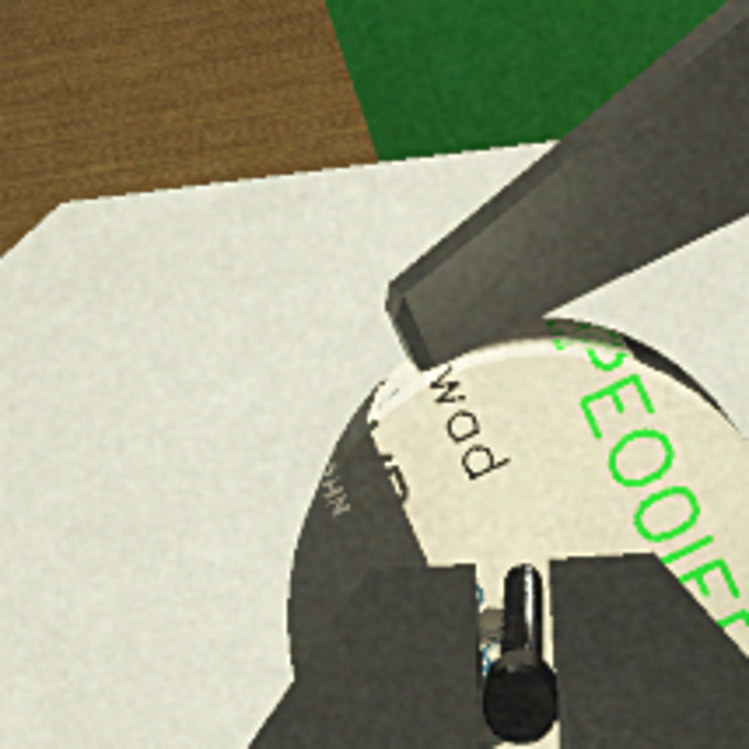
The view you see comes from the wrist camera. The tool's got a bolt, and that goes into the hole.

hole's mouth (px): (492, 627)
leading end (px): (523, 583)
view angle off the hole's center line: 19.9 degrees
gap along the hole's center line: 11.4 mm
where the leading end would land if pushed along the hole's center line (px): (519, 534)
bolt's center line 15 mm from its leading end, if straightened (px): (531, 664)
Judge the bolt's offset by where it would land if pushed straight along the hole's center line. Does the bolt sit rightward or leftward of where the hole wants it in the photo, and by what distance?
Rightward, 2.6 mm
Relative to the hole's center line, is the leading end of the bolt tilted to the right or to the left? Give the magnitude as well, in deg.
2.4 degrees right
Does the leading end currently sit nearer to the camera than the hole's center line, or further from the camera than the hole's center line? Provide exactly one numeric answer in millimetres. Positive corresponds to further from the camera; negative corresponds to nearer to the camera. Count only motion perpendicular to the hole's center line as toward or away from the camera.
-7.2
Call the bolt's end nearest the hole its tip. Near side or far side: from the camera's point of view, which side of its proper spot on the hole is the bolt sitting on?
Near side
